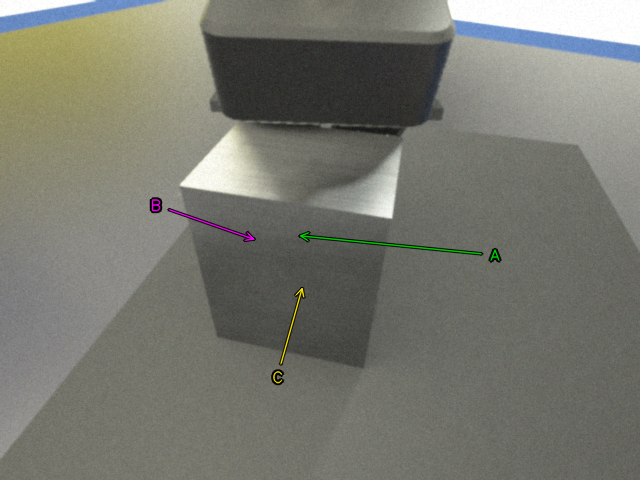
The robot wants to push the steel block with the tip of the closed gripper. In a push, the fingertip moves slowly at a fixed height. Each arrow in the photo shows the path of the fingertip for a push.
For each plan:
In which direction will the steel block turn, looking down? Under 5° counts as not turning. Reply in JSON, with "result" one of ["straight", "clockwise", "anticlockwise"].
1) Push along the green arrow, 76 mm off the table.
{"result": "clockwise"}
